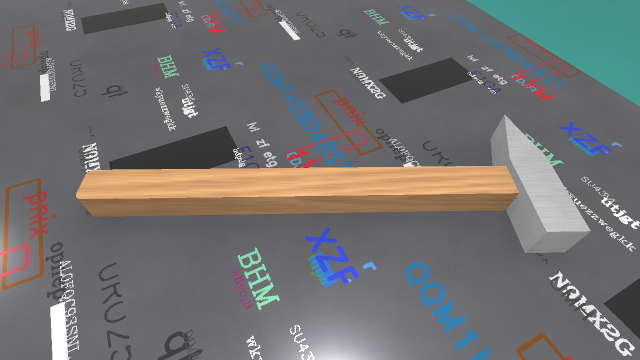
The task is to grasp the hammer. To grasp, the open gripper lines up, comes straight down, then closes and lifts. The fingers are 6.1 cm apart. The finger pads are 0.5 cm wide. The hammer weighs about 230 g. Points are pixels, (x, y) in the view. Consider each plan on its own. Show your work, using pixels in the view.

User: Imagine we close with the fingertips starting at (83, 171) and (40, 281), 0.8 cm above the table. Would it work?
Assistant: Way in: clear.
Between the pads: nothing. They close 0.3 cm to the side of it.
Answer: No.

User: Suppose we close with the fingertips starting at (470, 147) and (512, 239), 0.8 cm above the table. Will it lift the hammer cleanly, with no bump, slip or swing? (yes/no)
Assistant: Way in: clear.
The fingers overlap it by 0.8 cm from their tips.
Width at the pads: 1.7 cm
Once gripped, the pads press on it head-on.
Weight: about 230 g
Center of mass: (494, 189), 0.3 cm horizontally from the middle of where it's gripped
The pads can hold that.
Answer: yes

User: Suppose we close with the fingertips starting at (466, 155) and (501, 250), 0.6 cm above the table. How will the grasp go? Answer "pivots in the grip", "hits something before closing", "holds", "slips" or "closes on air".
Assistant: Way in: clear.
The fingers overlap it by 0.9 cm from their tips.
Width at the pads: 1.7 cm
Once gripped, the pads press on it head-on.
Weight: about 230 g
Center of mass: (494, 189), 0.7 cm horizontally from the middle of where it's gripped
The pads can hold that.
Answer: holds

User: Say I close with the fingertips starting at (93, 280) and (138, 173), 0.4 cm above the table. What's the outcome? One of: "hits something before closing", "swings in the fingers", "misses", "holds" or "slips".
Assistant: Way in: clear.
The fingers overlap it by 1.2 cm from their tips.
Width at the pads: 1.8 cm
Once gripped, the pads press on it about 5° from head-on.
Weight: about 230 g
Center of mass: (494, 189), 19.0 cm horizontally from the middle of where it's gripped
That's more twist than the pads can resist.
Answer: swings in the fingers

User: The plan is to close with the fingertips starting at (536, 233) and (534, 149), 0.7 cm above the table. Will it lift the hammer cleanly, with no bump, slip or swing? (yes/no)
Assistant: Way in: a finger hits the hammer at (558, 220).
Answer: no

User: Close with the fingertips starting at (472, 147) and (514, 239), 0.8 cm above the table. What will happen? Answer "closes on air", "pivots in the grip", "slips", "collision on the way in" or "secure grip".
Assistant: Way in: clear.
The fingers overlap it by 0.7 cm from their tips.
Width at the pads: 1.7 cm
Once gripped, the pads press on it head-on.
Weight: about 230 g
Center of mass: (494, 189), 0.2 cm horizontally from the middle of where it's gripped
The pads can hold that.
Answer: secure grip
